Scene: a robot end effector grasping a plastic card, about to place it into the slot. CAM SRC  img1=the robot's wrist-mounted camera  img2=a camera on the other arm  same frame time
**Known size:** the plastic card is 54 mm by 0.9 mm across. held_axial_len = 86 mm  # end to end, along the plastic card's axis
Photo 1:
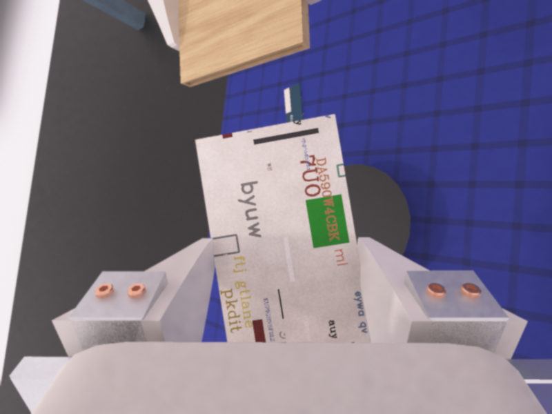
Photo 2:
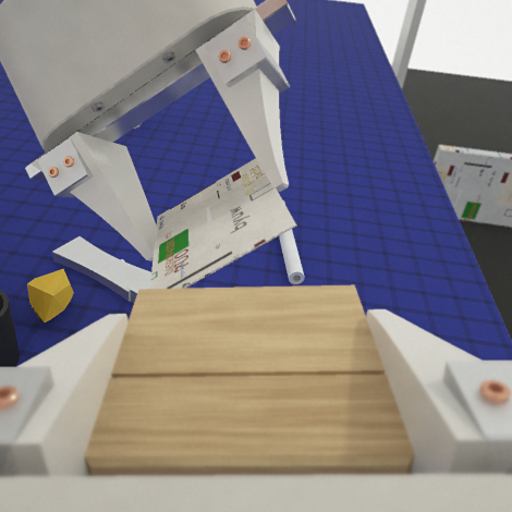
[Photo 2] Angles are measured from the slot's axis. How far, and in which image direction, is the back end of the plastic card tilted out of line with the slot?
6° to the left

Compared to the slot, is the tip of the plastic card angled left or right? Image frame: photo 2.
Right.

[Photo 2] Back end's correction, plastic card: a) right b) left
a

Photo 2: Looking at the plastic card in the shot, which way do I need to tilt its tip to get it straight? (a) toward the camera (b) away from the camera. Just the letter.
b

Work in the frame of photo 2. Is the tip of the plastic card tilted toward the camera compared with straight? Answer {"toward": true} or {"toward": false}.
{"toward": true}

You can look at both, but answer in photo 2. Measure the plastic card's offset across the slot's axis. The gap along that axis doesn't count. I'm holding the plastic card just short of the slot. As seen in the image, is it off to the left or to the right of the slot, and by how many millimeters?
To the left, 7.7 mm

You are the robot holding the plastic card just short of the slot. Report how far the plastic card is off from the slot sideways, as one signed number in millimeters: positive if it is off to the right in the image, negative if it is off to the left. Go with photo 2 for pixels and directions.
-7.7 mm

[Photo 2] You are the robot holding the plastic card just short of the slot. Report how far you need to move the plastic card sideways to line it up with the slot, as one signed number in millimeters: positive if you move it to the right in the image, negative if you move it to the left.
+7.7 mm

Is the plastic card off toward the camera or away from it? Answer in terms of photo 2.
away

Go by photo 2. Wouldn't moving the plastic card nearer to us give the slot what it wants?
Yes

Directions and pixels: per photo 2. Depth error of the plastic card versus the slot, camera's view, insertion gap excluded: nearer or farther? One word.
farther
